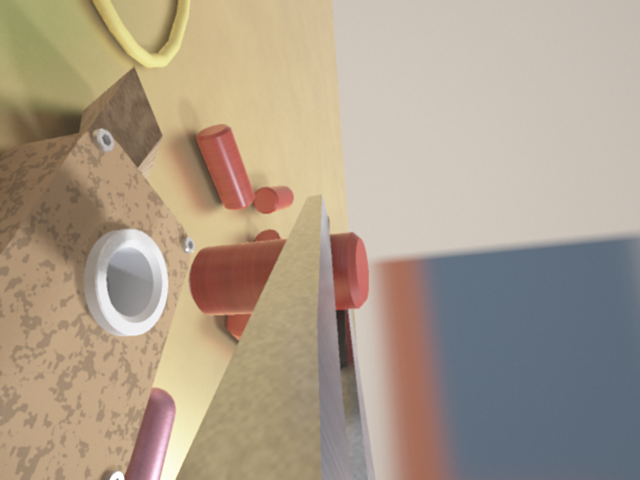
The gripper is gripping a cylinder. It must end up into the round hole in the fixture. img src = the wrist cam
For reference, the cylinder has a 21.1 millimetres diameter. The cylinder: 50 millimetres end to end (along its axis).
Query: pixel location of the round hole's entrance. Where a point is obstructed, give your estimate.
[137, 280]
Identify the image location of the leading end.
[205, 281]
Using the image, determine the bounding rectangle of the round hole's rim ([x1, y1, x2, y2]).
[111, 246, 158, 316]
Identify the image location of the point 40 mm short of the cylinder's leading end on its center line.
[329, 271]
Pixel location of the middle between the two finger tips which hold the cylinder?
[330, 250]
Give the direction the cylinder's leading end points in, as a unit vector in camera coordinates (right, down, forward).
[-0.95, 0.09, 0.29]
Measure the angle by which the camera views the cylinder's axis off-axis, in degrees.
56°
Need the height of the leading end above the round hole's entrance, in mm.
19.7 mm
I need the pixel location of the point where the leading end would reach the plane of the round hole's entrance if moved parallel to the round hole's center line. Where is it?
[149, 286]
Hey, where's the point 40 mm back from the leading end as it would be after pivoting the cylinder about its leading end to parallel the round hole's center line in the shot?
[331, 268]
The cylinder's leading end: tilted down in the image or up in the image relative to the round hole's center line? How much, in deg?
up, 1°
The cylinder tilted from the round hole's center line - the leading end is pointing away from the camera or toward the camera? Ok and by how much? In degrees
away, 5°
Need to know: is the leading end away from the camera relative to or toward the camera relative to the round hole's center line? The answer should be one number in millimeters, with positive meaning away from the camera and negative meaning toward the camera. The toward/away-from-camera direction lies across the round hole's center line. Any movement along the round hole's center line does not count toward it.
5.8
